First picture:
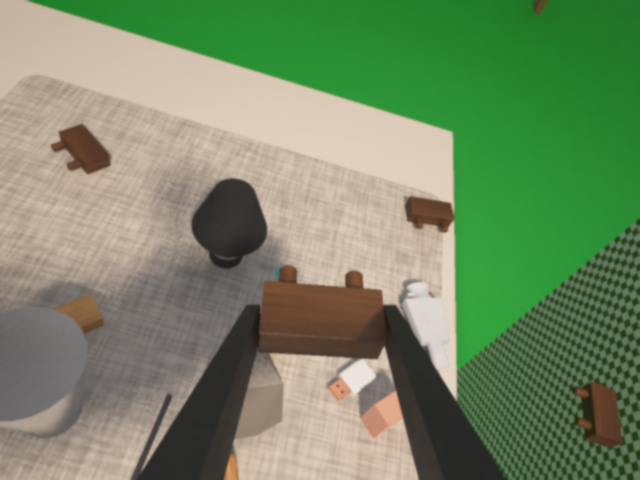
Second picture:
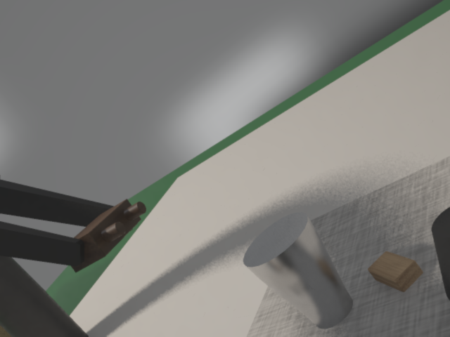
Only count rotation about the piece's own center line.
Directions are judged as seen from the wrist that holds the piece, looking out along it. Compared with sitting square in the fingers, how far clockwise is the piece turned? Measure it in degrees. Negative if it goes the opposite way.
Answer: 7.5
